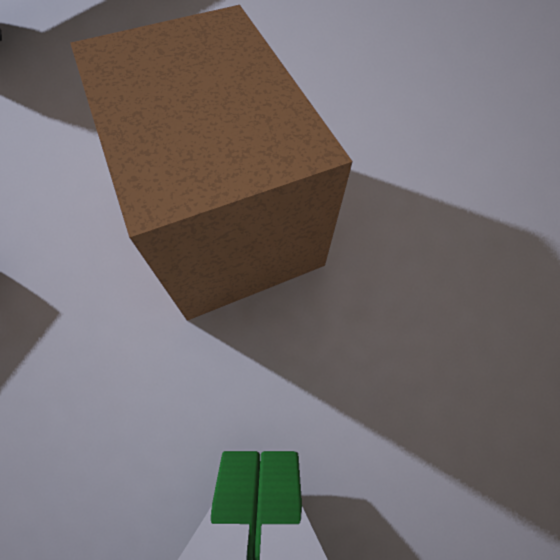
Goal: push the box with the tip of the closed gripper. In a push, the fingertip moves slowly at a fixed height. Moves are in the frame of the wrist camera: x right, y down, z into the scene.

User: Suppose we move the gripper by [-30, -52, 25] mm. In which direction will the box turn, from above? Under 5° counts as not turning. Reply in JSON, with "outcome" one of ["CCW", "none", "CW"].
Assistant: {"outcome": "CW"}

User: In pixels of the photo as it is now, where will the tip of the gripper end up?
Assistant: [176, 269]

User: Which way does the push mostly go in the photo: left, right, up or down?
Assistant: up

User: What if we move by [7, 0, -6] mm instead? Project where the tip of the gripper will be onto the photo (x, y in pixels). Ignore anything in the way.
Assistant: [287, 473]
